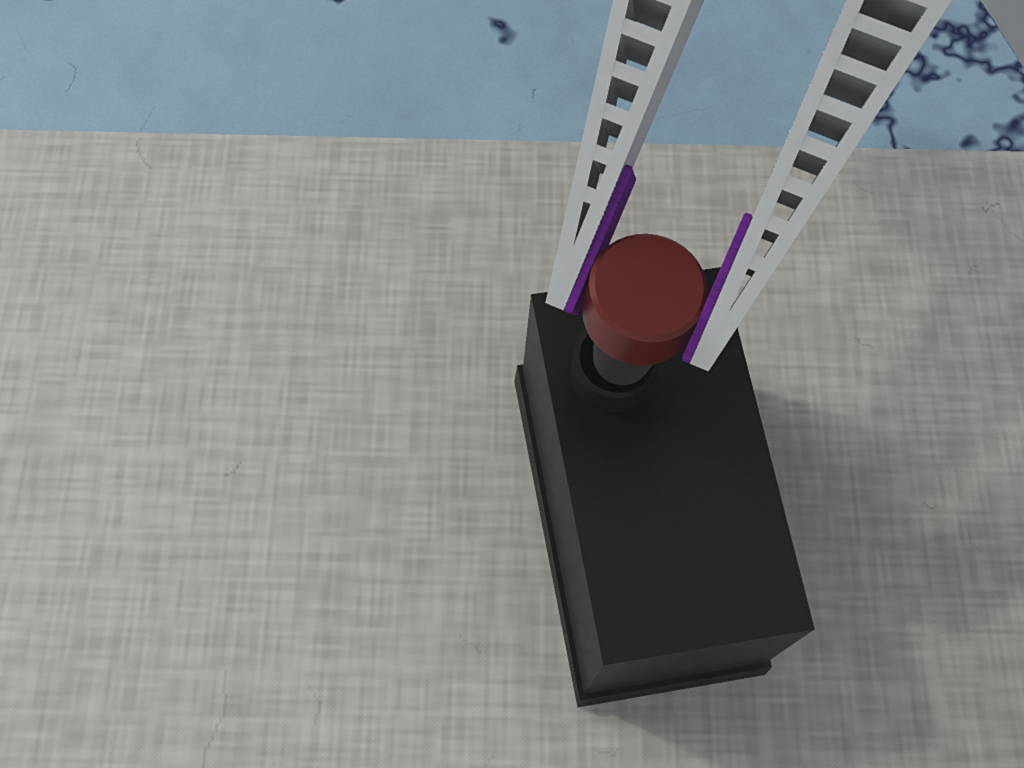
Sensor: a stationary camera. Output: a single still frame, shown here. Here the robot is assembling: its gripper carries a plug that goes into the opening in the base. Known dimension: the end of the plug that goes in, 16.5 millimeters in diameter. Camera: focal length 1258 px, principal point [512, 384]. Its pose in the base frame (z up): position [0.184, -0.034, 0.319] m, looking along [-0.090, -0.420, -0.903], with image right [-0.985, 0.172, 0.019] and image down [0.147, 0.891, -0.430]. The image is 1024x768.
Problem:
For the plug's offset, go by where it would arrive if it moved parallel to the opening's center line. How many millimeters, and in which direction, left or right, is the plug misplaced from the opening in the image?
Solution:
1.0 mm, right
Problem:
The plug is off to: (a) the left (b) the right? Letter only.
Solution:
b
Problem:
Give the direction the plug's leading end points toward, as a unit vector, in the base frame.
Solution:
[0.02, -0.09, -1.00]
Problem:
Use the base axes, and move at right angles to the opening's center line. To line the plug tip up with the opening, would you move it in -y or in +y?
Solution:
-y
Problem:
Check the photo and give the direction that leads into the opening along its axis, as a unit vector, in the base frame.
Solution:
[0.00, -0.08, -1.00]
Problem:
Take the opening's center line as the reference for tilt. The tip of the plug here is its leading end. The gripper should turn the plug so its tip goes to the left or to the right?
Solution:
So the tip goes to the right.
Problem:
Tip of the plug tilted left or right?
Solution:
Left
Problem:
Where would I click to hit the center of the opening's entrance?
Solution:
[617, 357]
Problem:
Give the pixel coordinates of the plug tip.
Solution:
[621, 358]
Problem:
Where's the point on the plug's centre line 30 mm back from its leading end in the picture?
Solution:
[642, 303]
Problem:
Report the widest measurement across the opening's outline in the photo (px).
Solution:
76 px
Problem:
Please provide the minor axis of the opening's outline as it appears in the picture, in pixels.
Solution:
69 px
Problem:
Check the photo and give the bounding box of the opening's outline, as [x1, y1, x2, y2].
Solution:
[579, 322, 654, 392]
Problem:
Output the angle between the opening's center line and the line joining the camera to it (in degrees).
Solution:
23°
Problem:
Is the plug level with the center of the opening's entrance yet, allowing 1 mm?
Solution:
yes
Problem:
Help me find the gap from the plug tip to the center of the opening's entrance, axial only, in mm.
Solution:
0.3 mm
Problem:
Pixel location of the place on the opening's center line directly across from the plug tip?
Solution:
[617, 356]
